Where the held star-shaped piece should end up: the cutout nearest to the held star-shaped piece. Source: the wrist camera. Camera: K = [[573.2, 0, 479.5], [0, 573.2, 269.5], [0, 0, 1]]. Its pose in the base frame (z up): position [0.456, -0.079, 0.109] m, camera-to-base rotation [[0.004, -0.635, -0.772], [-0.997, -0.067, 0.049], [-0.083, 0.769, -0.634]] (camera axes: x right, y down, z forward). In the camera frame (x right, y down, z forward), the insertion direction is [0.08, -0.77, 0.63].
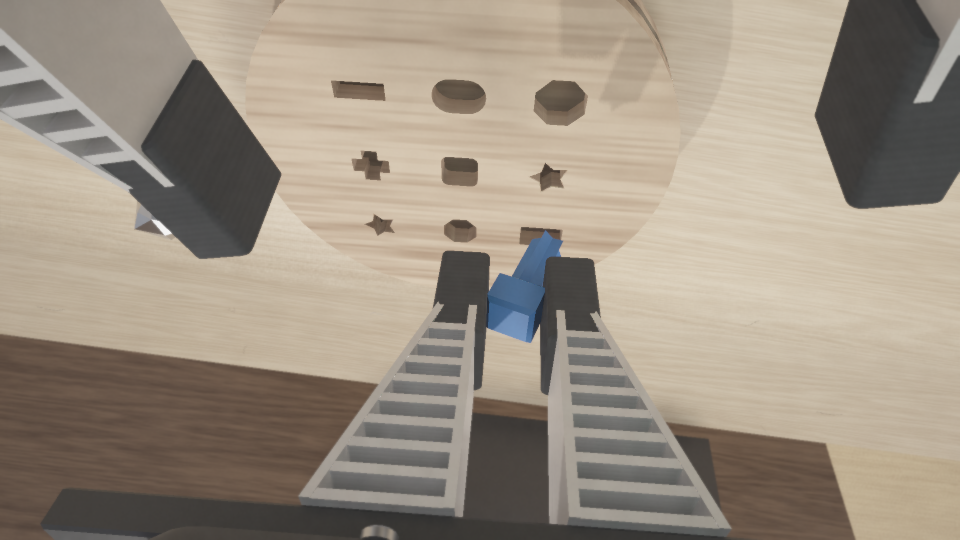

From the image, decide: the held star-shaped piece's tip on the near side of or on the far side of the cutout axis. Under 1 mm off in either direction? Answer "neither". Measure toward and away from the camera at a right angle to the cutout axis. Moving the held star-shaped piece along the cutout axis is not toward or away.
neither

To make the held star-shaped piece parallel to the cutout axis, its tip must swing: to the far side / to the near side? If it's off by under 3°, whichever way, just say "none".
near side

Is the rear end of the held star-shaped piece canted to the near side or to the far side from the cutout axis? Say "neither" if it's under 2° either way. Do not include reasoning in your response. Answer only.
near side

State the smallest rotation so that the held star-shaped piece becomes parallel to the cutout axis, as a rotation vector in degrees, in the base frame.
[19, -5, 0]

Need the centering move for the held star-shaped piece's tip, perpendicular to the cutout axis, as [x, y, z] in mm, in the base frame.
[0.0, 0.2, 0.0]

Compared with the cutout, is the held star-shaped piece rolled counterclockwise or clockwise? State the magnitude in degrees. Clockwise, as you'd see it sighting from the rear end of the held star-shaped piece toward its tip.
counterclockwise, 0.9°

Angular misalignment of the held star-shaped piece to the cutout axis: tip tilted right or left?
right

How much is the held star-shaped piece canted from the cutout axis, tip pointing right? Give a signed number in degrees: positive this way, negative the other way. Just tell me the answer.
18.6
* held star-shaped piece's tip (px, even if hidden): [549, 242]
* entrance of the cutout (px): [549, 178]
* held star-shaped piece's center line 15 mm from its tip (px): [528, 283]
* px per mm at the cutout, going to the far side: 2.8
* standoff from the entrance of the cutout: 24 mm
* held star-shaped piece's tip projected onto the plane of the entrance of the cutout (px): [550, 178]
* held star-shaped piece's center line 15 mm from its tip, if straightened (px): [549, 291]
